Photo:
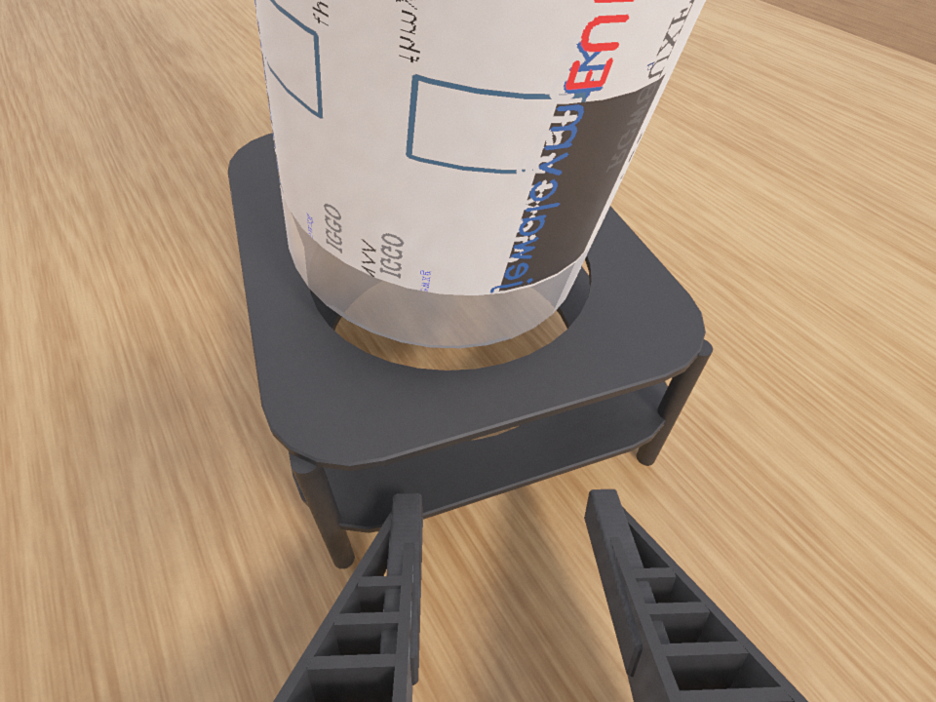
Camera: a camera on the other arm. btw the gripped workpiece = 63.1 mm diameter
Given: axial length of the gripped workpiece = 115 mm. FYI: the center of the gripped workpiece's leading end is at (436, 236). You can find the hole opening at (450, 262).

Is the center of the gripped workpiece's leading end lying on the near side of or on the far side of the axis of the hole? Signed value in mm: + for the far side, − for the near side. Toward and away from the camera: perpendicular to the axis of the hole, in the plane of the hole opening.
0.7
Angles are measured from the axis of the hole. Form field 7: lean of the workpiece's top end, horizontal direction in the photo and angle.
Right, 8°
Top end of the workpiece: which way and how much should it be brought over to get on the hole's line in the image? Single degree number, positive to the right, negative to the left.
-8°
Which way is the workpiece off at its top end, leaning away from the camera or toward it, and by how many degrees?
Toward the camera, 6°
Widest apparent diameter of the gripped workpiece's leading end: 270 px
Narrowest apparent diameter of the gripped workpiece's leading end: 188 px
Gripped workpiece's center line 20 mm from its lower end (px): (448, 160)
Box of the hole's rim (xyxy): [308, 184, 590, 369]
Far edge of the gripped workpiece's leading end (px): (437, 154)
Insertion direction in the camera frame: [-0.02, 0.66, 0.75]
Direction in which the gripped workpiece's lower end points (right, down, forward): [-0.16, 0.57, 0.81]
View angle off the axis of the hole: 50 deg
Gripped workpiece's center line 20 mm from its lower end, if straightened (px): (434, 153)
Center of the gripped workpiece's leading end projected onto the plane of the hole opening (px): (437, 260)
